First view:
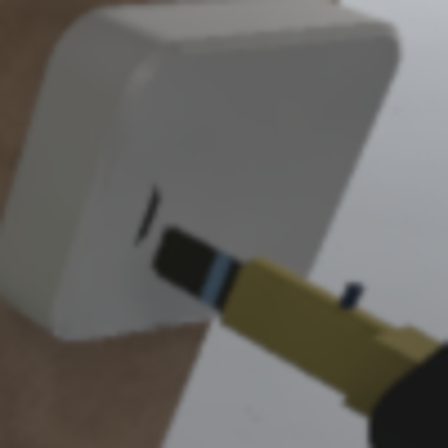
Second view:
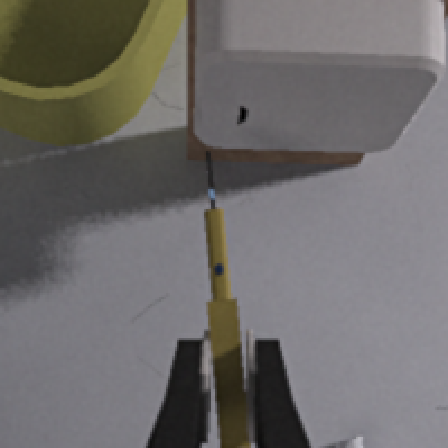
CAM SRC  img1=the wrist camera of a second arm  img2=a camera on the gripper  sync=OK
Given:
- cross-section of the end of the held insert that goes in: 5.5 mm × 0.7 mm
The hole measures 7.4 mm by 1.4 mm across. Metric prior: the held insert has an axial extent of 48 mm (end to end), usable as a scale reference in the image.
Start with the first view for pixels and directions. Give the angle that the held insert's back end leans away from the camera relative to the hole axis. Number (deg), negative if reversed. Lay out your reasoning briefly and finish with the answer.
If it were straight, the held insert would be seen about 53° from end-on
It's seen about 59° from end-on
Its back end leans 59 - 53 = 6° away from the camera, so its tip points towards the camera
So: +6
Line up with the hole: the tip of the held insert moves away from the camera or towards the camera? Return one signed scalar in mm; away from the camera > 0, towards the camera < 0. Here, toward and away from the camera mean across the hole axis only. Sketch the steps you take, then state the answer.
The first view: tip at x=159, y=245, hole at x=149, y=216
The second view: tip at x=208, y=154, hole at x=243, y=115
Let g be the gap along the axis, d the offset away from the first view's camera, and s the offset downward in the first view
s ≈ 1.9 mm
In the first view it looks 2.4 mm out along the axis: 0.79 g + 0.61 d = 2.4
In the second view it looks -5.6 mm across the axis (right is positive): 0.87 d - 0.5 s = -5.6
Solving: g = 7.2 mm, d = -5.3 mm
So: +5.3
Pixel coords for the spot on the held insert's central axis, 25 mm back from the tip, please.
x=380, y=367
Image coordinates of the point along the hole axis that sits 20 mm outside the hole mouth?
x=299, y=300
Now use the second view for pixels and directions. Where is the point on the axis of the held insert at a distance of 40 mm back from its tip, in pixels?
x=230, y=400
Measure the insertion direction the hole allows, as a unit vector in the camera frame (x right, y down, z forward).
[0.01, -0.99, 0.12]
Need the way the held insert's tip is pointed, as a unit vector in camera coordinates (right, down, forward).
[-0.09, -0.99, 0.08]
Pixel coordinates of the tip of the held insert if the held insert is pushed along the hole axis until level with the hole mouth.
x=208, y=112
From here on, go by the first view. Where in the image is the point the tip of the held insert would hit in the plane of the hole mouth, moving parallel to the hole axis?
x=108, y=216
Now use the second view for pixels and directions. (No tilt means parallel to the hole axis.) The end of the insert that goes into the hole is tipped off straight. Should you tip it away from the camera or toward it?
away
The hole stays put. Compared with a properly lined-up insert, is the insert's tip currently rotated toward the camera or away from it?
The tip is rotated 3° toward the camera.
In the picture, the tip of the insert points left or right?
left
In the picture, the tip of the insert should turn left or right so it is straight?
right
